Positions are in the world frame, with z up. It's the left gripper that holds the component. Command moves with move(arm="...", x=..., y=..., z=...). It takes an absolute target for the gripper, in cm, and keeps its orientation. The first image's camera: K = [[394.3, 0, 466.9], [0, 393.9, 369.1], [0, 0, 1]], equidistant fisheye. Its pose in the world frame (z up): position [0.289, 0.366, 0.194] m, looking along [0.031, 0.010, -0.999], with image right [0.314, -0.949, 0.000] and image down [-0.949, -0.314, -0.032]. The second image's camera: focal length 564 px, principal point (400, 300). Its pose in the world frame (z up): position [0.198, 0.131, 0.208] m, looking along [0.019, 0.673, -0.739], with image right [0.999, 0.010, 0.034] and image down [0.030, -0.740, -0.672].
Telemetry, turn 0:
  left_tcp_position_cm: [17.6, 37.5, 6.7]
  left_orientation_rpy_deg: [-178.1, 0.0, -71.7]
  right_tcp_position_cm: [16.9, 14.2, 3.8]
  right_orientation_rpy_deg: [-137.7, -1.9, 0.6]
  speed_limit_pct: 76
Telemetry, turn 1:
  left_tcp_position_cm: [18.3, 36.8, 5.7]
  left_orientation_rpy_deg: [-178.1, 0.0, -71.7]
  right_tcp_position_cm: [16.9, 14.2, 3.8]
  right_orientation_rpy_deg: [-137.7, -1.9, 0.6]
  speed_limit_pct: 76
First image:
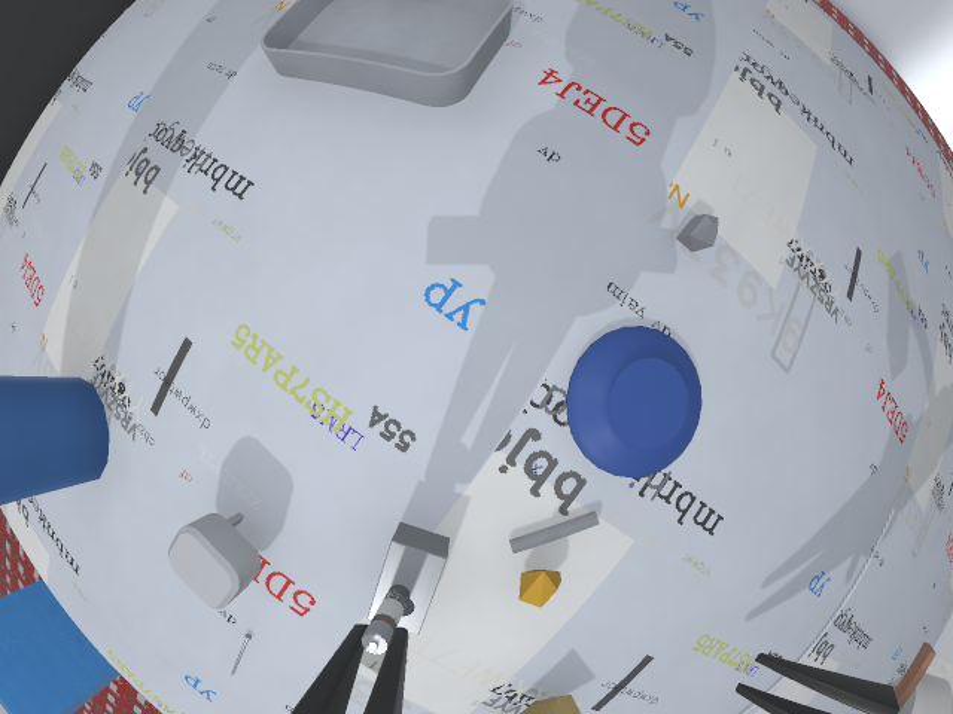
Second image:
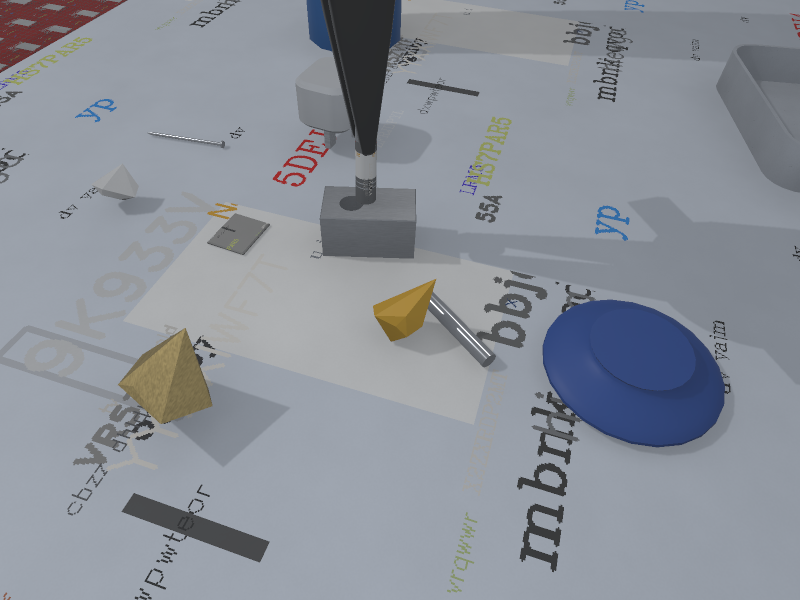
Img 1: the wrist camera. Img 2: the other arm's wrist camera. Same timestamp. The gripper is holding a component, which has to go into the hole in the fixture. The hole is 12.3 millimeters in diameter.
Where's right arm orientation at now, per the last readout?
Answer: [-137.7, -1.9, 0.6]
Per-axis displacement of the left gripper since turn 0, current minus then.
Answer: [0.7, -0.7, -1.0]
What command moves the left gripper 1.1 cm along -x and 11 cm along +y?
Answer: move(arm="left", x=17.2, y=47.8, z=5.7)
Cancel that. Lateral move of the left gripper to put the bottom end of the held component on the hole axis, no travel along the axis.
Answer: move(arm="left", x=17.6, y=36.5, z=5.7)
